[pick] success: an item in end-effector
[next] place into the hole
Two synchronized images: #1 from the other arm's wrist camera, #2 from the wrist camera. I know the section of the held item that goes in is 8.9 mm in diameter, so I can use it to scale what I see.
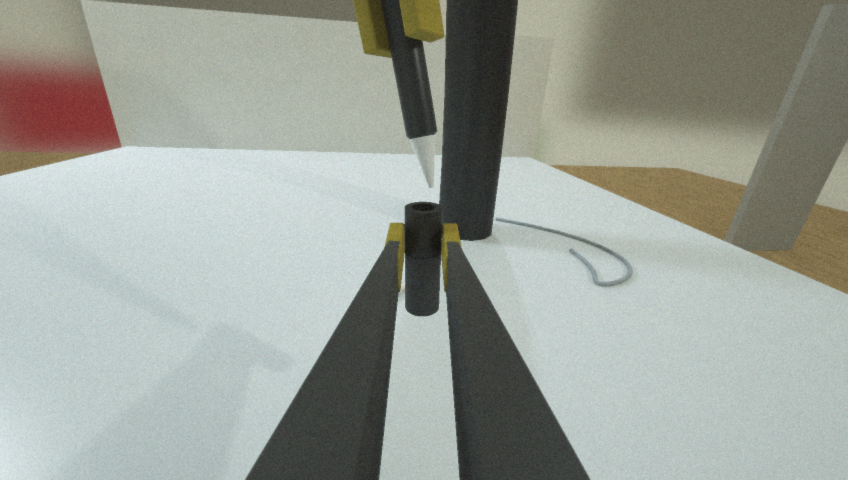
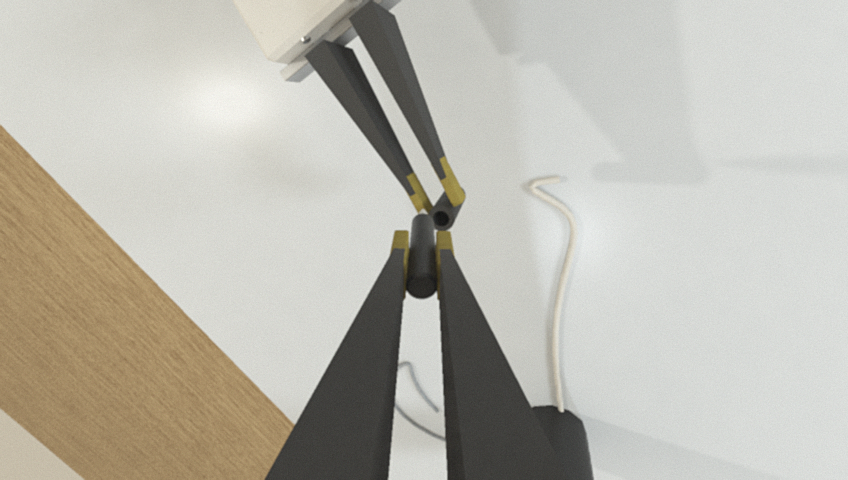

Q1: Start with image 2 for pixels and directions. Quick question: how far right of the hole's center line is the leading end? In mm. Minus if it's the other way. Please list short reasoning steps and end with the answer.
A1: Leading end at (423, 210), hole at (441, 218)
Gap along the axis ≈ 10.6 mm
Pushed straight in, it lands at (427, 204)
Its miss has a component of 13.6 px left
Scale that way ≈ 1.76 px/mm
Offset = 13.6 / 1.76 = 7.7 mm
=> -7.7

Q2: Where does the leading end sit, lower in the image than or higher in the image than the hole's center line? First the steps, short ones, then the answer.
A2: Leading end at (423, 210), hole at (441, 218)
Gap along the axis ≈ 10.6 mm
Pushed straight in, it lands at (427, 204)
Its miss has a component of 13.4 px up in the image
Scale that way ≈ 1.7 px/mm
Offset = 13.4 / 1.7 = 7.9 mm
=> higher

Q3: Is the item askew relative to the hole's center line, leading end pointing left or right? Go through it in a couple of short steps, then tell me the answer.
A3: Leading end at (423, 210)
50 mm back along its center line: (422, 253)
If it were straight, that would be at (392, 250)
The difference has a component of 28.7 px right
At about 2.43 px/mm, that's 28.7 / 2.43 = 11.8 mm
Its back end leans asin(11.8 / 50) = 14° that way, so its leading end points left
=> left

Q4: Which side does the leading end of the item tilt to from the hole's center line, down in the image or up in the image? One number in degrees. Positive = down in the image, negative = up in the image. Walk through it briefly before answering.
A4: Leading end at (423, 210)
50 mm back along its center line: (422, 253)
If it were straight, that would be at (392, 250)
The difference has a component of 1.7 px down in the image
At about 2.26 px/mm, that's 1.7 / 2.26 = 0.8 mm
Its back end leans asin(0.8 / 50) = 1° that way, so its leading end points up in the image
=> -1

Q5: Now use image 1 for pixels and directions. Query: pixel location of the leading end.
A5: (431, 187)

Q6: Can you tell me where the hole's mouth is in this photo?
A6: (423, 207)

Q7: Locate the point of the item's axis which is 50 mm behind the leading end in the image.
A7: (403, 32)

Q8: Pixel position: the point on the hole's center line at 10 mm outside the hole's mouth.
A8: (424, 182)

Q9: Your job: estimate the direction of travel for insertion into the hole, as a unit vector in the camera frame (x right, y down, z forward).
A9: [-0.02, 0.92, 0.39]

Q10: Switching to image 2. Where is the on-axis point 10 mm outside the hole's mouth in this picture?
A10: (437, 225)

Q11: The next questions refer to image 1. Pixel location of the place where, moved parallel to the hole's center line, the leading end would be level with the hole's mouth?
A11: (430, 216)
